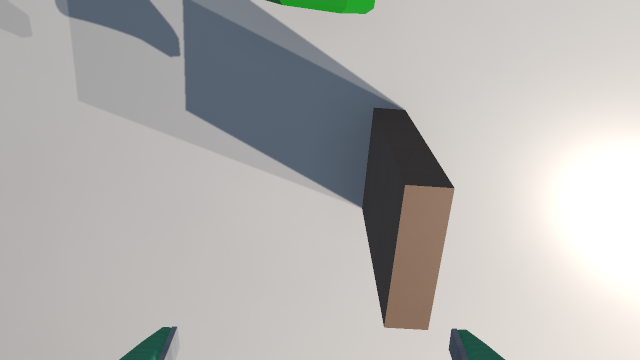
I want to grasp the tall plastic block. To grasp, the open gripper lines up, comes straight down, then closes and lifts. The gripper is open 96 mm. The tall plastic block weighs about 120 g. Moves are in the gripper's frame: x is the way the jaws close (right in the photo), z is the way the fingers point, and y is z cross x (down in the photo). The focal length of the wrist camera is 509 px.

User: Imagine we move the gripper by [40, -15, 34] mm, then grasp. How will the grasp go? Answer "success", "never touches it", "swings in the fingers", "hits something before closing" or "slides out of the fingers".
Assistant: success
